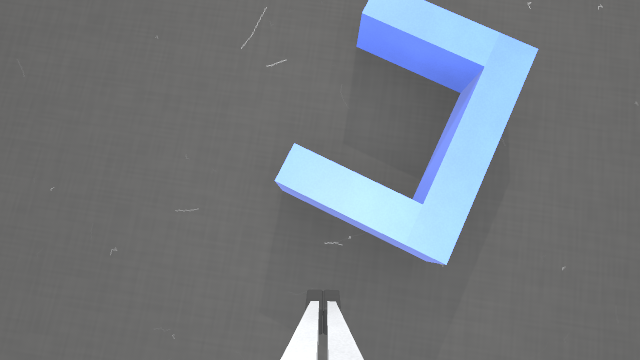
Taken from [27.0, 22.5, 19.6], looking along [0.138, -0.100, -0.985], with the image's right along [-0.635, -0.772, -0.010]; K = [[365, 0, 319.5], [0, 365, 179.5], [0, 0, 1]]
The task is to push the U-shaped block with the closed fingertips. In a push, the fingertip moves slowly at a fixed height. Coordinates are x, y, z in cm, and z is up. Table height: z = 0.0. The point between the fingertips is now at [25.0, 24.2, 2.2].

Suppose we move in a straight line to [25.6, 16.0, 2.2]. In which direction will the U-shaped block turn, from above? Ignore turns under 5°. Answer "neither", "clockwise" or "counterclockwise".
counterclockwise

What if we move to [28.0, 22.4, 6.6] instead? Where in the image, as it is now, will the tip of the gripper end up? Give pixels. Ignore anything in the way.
[308, 219]

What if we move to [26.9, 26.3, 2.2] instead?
[261, 295]
